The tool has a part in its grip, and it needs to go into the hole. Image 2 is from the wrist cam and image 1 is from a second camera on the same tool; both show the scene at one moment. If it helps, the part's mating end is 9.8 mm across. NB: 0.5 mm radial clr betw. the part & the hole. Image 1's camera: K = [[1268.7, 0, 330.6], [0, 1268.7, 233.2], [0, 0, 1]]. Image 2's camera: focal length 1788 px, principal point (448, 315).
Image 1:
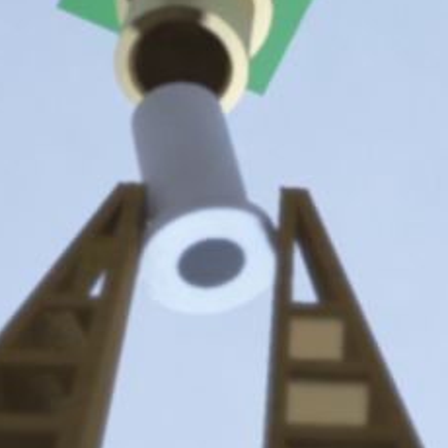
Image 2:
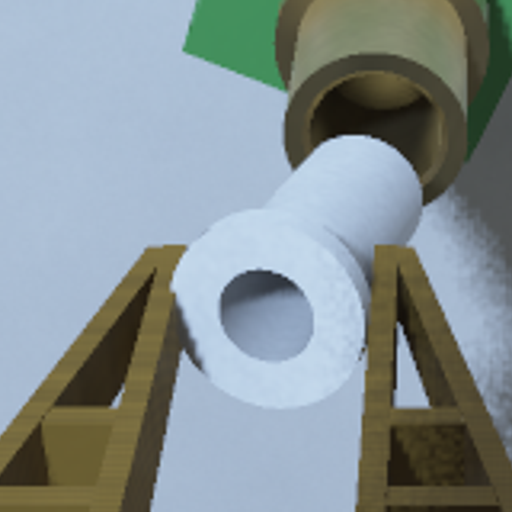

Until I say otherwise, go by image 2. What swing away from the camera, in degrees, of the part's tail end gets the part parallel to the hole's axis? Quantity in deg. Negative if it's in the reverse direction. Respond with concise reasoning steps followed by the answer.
Leading end at (360, 197)
20 mm back along its center line: (275, 305)
If it were straight, that would be at (347, 349)
The difference has a component of 32.1 px closer to the camera
At about 12.69 px/mm, that's 32.1 / 12.69 = 2.5 mm
Its tail end leans asin(2.5 / 20) = 7° that way, so its leading end points farther from the camera
Final answer: 7

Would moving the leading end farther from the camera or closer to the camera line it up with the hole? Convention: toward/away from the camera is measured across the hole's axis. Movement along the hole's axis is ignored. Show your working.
Image 2: leading end at (360, 197), hole at (375, 137)
Image 1: leading end at (177, 121), hole at (180, 67)
Let g be the gap along the axis, d the offset away from image 2's camera, and s the offset to the right in image 2
s ≈ -0.8 mm
In image 2 it looks 4.5 mm out along the axis: 0.47 g + 0.88 d + 0.01 s = 4.5
In image 1 it looks 5.5 mm out along the axis: 0.45 g - 0.88 d + 0.12 s = 5.5
Solving: g = 11.0 mm, d = -0.7 mm
Final answer: Farther

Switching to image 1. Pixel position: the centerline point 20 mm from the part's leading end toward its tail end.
(208, 250)

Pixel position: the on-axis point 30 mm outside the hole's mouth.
(148, 212)

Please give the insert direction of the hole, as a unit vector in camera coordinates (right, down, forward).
[0.00, -0.55, 0.83]

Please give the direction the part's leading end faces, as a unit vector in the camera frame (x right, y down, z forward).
[-0.23, -0.66, 0.71]

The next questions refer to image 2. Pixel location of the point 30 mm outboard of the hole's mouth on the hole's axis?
(360, 351)

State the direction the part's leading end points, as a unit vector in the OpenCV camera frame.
[0.23, -0.41, 0.88]

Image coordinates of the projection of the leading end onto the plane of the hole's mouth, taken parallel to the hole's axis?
(365, 128)

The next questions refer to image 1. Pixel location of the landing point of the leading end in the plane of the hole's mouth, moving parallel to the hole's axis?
(187, 74)
